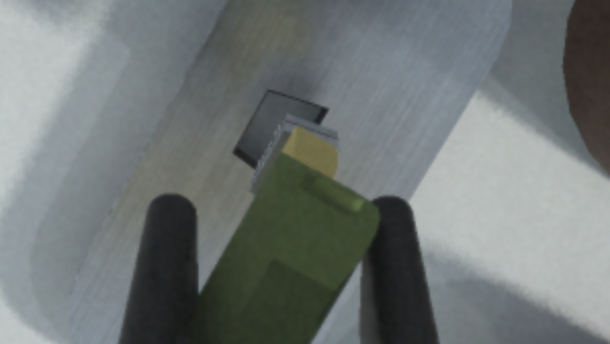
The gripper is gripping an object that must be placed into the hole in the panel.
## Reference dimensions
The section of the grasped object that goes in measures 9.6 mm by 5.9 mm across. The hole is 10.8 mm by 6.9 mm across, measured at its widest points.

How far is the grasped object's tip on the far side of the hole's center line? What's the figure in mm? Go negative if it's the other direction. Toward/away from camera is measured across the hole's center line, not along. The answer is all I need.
-0.6

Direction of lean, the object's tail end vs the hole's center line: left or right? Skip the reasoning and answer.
left

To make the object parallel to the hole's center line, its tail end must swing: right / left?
right

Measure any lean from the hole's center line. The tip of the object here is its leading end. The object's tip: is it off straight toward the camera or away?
Away, by 7°.

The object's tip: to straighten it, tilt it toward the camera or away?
Toward, by 7°.

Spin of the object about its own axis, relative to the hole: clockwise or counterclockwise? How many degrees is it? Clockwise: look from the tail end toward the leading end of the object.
0 degrees
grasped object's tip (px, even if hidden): (293, 154)
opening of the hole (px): (277, 135)
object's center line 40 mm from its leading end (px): (279, 277)
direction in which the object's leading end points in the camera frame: [0.05, -0.14, 0.99]
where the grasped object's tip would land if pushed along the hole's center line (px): (289, 129)
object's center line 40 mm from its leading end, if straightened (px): (320, 331)
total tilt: 8 degrees
